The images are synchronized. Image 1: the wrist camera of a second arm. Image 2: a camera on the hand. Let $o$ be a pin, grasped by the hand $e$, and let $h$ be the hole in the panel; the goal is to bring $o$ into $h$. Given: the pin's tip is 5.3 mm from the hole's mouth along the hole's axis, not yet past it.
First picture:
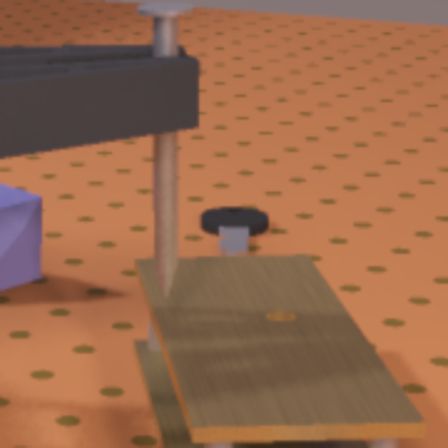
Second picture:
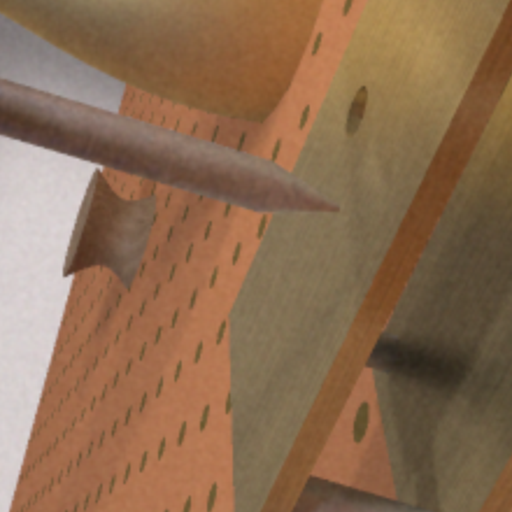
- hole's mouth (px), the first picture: (280, 316)
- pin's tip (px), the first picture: (165, 297)
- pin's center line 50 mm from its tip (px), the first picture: (165, 59)
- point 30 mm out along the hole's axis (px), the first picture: (288, 178)
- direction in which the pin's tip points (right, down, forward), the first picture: [0.06, 0.93, 0.37]
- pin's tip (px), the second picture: (338, 208)
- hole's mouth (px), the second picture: (356, 112)
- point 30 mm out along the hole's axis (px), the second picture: (104, 29)
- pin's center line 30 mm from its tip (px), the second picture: (30, 115)
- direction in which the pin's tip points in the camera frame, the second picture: [0.95, 0.30, 0.11]
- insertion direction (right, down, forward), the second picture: [0.94, 0.32, 0.09]
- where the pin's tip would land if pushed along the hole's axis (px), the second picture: (391, 225)
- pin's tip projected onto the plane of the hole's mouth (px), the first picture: (165, 321)

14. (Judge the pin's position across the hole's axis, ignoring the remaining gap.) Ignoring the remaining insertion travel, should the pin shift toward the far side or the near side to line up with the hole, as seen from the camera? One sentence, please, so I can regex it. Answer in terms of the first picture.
It should shift toward the far side.

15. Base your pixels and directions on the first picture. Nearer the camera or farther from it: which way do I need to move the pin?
Farther from it.

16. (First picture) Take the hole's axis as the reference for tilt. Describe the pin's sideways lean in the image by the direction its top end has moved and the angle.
Left, 2°

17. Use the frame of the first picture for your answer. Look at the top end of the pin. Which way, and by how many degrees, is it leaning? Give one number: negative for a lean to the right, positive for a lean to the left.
+2°

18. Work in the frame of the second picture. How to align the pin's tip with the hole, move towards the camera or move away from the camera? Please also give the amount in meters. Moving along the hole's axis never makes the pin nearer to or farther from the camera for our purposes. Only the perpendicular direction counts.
away, 0.0225 m

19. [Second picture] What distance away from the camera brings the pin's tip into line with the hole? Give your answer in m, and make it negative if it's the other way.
0.0225
